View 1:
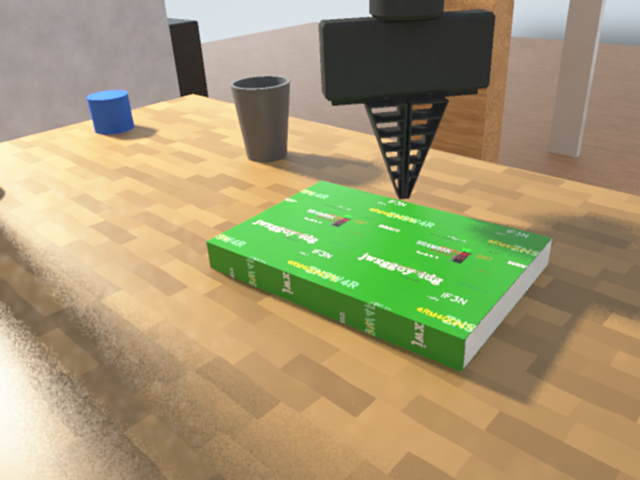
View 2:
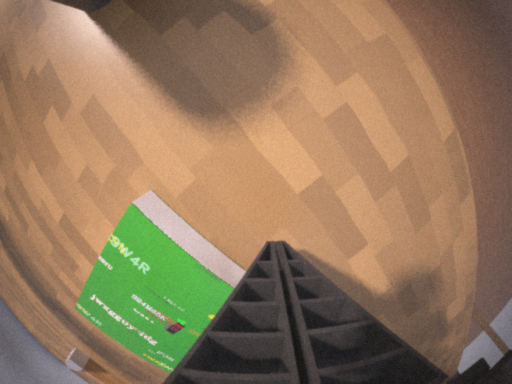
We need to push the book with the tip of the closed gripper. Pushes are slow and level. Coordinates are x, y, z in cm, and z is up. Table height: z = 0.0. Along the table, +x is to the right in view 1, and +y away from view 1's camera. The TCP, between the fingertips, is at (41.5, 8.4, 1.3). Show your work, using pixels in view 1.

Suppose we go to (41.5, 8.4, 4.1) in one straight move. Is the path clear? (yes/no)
Path of the gripper's tip: (402, 196) to (403, 165)
Height above the table: 1.3 cm to 4.1 cm
Nothing is in the way.
Answer: yes
